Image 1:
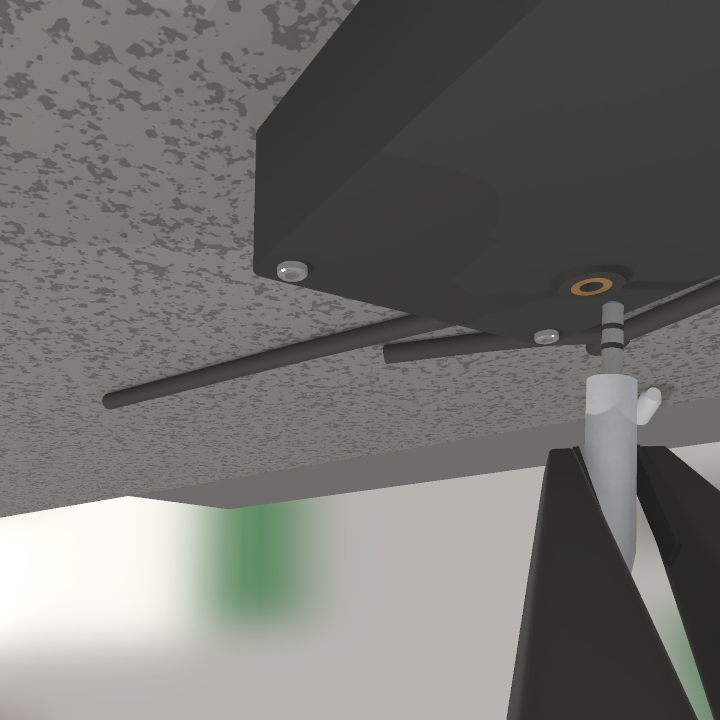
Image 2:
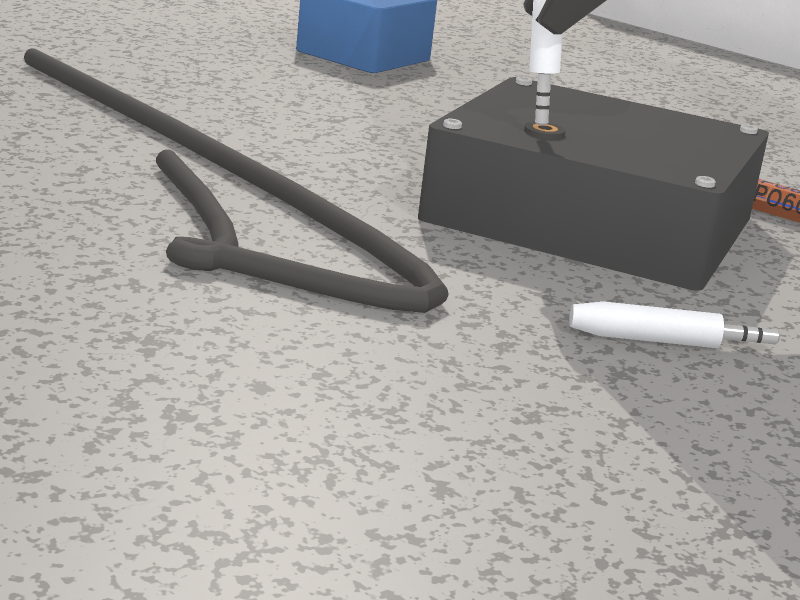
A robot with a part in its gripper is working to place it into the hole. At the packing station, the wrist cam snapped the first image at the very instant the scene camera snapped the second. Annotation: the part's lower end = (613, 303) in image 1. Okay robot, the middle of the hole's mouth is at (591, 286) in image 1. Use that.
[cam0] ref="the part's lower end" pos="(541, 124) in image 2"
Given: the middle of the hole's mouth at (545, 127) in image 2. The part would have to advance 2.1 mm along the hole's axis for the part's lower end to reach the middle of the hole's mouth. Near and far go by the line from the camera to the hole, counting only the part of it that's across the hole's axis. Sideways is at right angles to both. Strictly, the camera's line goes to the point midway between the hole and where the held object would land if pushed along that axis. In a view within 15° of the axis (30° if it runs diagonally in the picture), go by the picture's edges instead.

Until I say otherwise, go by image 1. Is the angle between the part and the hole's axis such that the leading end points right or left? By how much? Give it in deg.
Right, 9.1 deg
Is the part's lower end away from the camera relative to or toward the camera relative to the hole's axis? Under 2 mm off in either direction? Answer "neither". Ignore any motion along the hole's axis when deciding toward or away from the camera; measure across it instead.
Away
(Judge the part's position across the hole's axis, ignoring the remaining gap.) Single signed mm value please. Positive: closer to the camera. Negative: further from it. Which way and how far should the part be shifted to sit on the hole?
4.0
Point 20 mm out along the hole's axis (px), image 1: (608, 398)
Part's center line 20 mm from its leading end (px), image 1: (611, 415)
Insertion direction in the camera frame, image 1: [-0.03, -0.94, 0.34]
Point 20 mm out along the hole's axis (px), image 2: (556, 55)
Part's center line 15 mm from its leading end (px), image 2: (544, 67)
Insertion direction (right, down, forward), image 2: [-0.11, 0.91, 0.40]
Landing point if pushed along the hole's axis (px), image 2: (540, 132)
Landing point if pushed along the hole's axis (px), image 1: (611, 292)
